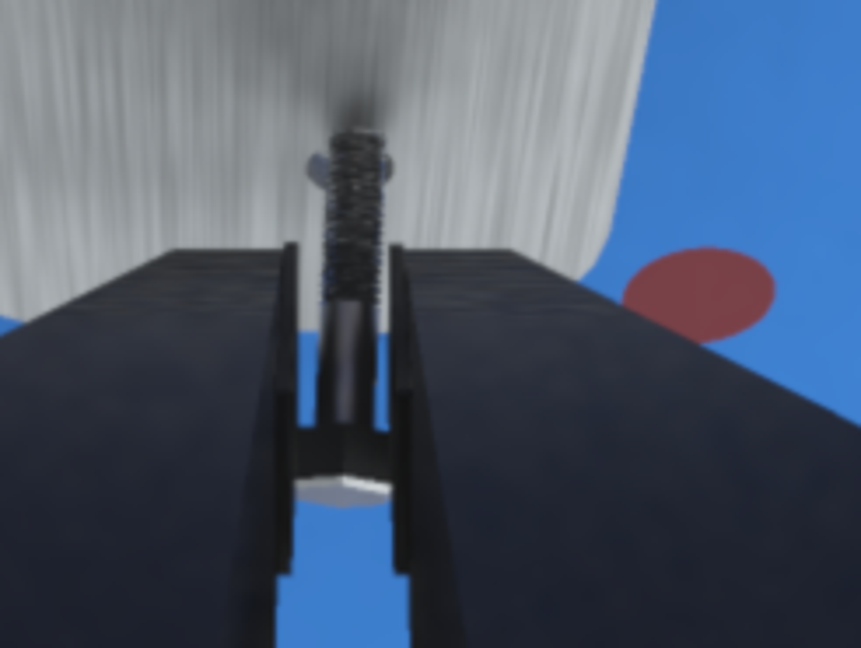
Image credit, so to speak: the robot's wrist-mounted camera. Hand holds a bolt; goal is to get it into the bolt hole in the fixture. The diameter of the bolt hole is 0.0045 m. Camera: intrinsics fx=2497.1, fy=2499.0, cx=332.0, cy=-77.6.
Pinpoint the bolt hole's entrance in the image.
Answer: (350, 168)
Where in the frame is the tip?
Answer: (357, 137)
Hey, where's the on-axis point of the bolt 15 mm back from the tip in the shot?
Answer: (343, 439)
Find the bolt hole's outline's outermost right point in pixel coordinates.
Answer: (394, 167)
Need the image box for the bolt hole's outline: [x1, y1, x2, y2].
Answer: [306, 141, 394, 194]
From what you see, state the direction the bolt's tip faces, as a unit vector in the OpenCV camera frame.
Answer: [0.05, -0.90, 0.43]
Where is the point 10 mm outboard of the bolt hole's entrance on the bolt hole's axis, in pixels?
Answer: (353, 338)
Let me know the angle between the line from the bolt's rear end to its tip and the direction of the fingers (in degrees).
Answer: 50°
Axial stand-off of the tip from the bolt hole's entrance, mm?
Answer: 0.5 mm
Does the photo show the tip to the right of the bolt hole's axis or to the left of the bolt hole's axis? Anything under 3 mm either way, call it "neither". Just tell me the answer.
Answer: neither
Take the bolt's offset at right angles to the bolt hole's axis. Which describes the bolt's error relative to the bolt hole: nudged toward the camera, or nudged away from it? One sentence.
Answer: It's nudged toward the camera.
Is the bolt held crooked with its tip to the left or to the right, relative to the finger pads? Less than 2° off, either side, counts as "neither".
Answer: right
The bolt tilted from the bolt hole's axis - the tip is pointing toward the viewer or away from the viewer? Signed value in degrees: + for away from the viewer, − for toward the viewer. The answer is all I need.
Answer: -16
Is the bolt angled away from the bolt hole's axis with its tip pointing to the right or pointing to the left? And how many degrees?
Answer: right, 4°
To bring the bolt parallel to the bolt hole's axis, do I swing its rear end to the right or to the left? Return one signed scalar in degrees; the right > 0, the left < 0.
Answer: 4
